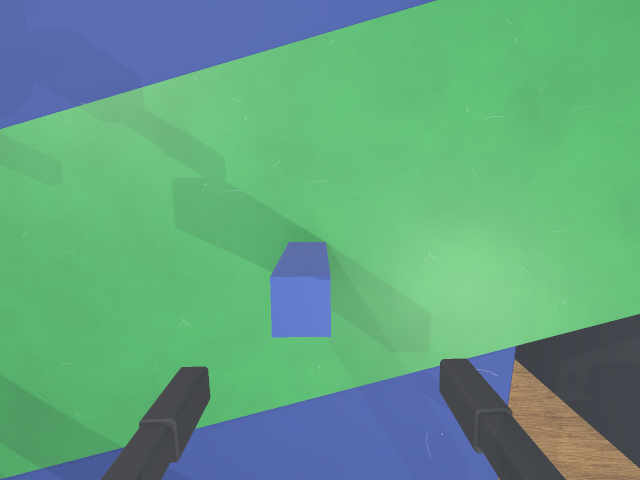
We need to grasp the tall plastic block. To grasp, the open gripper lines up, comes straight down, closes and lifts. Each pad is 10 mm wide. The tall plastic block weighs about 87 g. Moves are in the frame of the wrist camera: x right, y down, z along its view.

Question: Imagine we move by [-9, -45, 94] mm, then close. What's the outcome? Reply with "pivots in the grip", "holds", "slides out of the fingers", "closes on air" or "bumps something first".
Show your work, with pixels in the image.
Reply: Open fingertips: [243, 245] and [371, 241]
Their height above the table: 65 mm
Way in: clear.
Between the pads: nothing. They close 4 mm to the side of it.
Answer: closes on air

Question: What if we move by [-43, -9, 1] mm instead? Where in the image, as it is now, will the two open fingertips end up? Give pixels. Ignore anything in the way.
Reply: [84, 354] and [311, 347]

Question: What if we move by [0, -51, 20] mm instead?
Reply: [225, 233] and [422, 227]

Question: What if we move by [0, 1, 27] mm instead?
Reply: [229, 359] and [417, 353]

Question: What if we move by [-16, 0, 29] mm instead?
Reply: [193, 355] and [378, 349]
